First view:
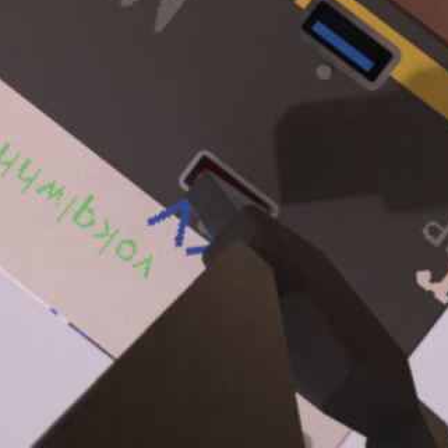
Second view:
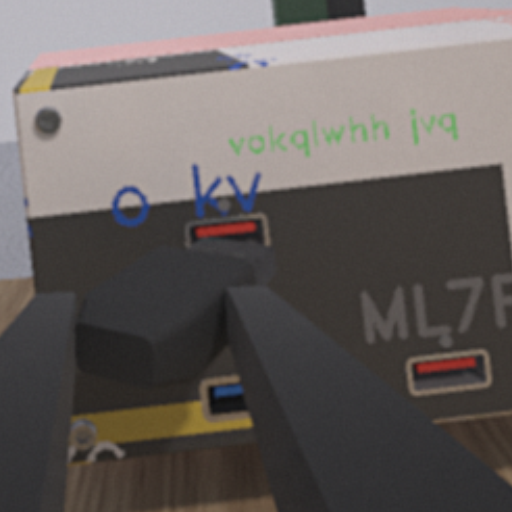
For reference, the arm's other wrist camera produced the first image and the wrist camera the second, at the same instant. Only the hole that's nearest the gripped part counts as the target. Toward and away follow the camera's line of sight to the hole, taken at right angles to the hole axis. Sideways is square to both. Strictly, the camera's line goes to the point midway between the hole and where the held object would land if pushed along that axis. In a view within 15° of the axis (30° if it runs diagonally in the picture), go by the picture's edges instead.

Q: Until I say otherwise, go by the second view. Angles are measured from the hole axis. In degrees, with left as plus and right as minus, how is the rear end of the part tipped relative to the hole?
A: +31°
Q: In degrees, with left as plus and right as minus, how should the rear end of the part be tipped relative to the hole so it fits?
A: -31°
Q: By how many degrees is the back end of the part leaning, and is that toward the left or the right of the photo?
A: 31°, toward the left.
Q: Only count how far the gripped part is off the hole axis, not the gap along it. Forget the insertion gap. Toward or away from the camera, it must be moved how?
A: Toward the camera
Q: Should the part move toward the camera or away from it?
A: toward
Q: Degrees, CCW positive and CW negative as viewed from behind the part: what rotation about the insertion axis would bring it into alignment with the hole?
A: 4°
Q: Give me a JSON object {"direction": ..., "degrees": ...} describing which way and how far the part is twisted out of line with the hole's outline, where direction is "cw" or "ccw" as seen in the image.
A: {"direction": "cw", "degrees": 4}
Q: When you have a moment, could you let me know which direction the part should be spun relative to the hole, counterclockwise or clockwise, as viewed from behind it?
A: Counterclockwise
